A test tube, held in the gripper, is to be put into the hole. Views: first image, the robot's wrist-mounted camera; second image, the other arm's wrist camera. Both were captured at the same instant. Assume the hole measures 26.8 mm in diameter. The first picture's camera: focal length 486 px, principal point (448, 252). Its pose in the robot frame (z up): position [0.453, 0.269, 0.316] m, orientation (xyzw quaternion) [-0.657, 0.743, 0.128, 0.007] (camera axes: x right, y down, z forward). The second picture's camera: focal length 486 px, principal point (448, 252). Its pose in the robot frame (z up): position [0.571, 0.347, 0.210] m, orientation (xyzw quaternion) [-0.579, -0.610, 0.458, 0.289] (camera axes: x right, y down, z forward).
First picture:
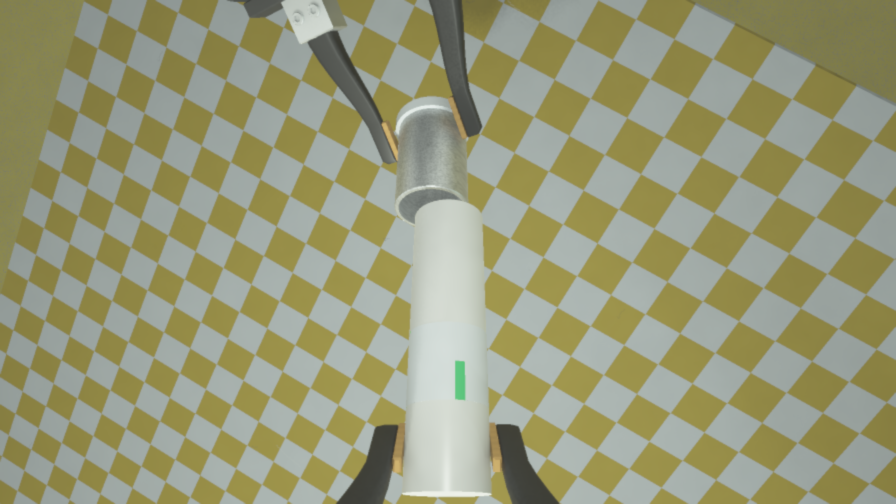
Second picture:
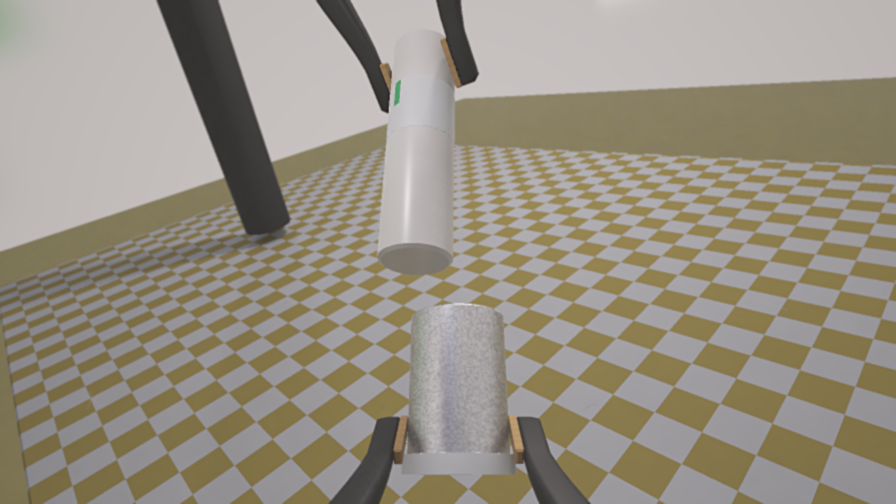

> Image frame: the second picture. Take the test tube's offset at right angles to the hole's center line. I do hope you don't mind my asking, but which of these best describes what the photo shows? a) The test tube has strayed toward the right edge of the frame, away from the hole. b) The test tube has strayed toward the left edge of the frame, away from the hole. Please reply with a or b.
b
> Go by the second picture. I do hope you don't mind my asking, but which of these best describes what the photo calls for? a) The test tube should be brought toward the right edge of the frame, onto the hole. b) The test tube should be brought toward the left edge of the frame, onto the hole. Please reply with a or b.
a
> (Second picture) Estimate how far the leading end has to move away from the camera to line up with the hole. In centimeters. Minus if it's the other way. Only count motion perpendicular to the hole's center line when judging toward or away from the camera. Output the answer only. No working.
+1.11
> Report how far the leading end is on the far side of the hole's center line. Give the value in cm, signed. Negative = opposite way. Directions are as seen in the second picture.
-1.11
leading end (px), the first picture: (448, 216)
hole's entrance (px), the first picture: (431, 209)
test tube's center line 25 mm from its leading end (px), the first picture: (448, 279)
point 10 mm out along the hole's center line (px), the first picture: (431, 230)
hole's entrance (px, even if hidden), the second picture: (457, 317)
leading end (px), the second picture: (415, 262)
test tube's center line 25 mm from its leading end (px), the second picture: (418, 194)
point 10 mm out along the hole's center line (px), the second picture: (457, 289)
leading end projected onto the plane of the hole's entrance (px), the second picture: (413, 306)
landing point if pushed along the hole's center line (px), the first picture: (448, 184)
